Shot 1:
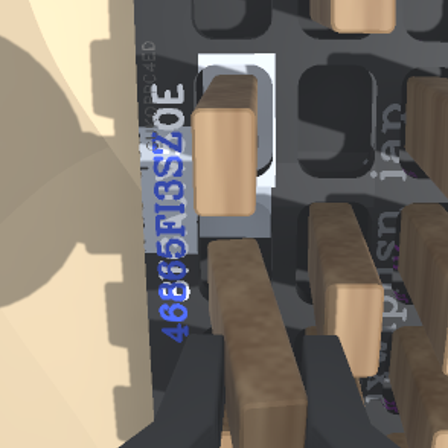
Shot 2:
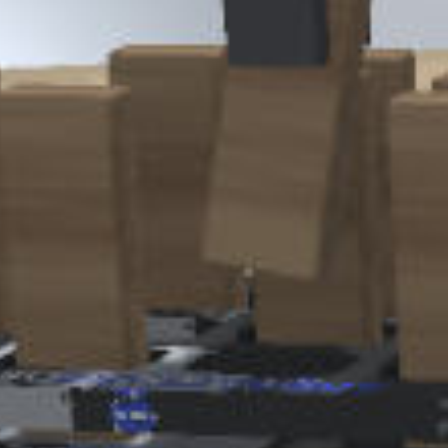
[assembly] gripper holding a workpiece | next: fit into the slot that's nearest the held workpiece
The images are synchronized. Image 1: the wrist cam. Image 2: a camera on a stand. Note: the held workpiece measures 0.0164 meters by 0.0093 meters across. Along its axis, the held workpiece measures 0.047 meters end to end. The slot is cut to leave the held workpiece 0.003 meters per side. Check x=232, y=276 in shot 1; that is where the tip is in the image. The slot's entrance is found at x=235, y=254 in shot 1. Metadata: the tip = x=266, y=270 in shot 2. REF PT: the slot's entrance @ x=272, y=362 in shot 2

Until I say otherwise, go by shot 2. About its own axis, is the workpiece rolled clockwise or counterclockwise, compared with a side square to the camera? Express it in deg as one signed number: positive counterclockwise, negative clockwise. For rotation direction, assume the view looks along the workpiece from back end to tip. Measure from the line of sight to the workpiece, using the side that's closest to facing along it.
-18
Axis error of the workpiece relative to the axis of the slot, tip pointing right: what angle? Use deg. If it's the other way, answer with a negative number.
-11
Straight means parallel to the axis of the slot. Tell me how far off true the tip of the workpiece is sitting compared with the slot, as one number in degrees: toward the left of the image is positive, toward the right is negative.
11°
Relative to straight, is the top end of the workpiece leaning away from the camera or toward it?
It leans 6 degrees away from the camera.
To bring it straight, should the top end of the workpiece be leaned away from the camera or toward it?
Lean it 6 degrees toward the camera.
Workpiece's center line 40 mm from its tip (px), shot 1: x=265, y=415
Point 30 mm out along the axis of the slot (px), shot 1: x=228, y=315
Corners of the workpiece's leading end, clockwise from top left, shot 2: x=201, y=261, x=222, y=260, x=329, y=279, x=310, y=281
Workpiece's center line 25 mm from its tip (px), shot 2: x=292, y=85
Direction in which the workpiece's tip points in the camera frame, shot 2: [-0.17, 0.97, 0.17]
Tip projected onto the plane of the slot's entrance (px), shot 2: x=271, y=362
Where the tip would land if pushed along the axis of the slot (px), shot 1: x=235, y=254
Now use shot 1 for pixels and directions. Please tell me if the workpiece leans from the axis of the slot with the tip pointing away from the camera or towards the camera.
Towards
